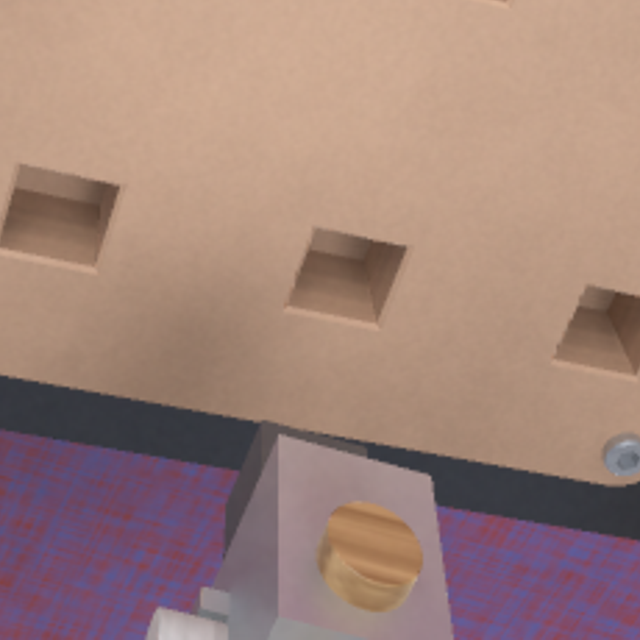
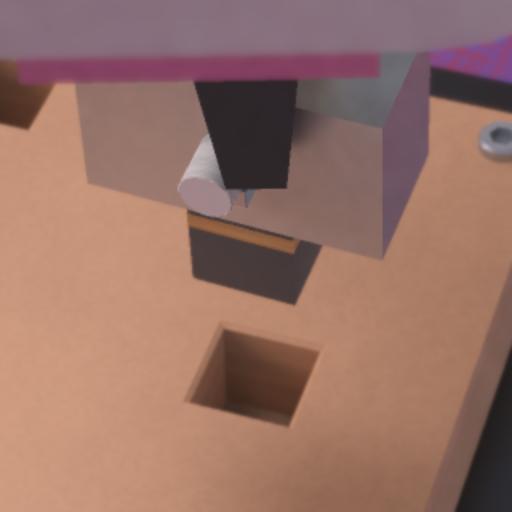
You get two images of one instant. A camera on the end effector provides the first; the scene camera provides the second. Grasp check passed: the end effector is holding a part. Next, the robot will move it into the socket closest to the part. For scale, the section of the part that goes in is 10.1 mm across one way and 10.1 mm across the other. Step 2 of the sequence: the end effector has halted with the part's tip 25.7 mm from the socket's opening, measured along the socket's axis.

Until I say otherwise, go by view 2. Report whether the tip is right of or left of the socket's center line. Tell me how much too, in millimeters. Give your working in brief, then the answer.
Tip at (263,254), socket at (255,373)
Gap along the axis ≈ 25.7 mm
Pushed straight in, it lands at (266,432)
Its miss has a component of 9.5 px right
Scale that way ≈ 9.91 px/mm
Offset = 9.5 / 9.91 = 1.0 mm
=> right, 1.0 mm

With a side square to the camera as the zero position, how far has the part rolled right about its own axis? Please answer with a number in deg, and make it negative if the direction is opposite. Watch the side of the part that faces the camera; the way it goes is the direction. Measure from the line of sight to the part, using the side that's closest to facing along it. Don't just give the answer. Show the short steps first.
Across its tip, its midline runs from (215,241) to (311,266)
Square to the camera, that would run from (211,257) to (314,251)
So it's rolled about 23° left
=> -23

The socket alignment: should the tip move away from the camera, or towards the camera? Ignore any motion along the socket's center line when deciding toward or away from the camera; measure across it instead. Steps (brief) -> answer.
View 2: tip at (263,254), socket at (255,373)
View 1: tip at (295,472), socket at (347,279)
Let g be the gap along the axis, d the offset away from view 2's camera, and s the offset to the right in view 2
s ≈ 1.0 mm
In view 2 it looks 11.0 mm out along the axis: 0.66 g + 0.75 d = 11.0
In view 1 it looks -7.9 mm across the axis (right is positive): 0.99 d - 0.13 s = -7.9
Solving: g = 25.6 mm, d = -7.8 mm
=> away

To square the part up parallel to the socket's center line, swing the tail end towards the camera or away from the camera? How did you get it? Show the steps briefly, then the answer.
If it were straight, the part would be seen about 44° from end-on
It's seen about 40° from end-on
Its tail end leans 44 - 40 = 4° towards the camera, so its tip points away from the camera
=> away

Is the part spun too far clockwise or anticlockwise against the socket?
clockwise

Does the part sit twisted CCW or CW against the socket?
It sits twisted 2° CW.

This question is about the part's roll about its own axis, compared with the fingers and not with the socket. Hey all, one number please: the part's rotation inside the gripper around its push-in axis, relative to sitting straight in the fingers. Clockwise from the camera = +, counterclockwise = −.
20°

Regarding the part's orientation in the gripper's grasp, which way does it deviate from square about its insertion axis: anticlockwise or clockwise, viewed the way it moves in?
Clockwise
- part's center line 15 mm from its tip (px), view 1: (297,611)
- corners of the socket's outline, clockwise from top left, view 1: (316,230), (408,250), (377,326), (287,308)
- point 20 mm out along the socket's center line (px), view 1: (371,411)
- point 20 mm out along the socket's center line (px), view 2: (252,236)
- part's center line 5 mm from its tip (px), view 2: (261,219)
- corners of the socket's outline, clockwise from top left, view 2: (223,325), (320,348), (288,423), (189,399)
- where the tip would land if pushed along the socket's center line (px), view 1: (276,292)
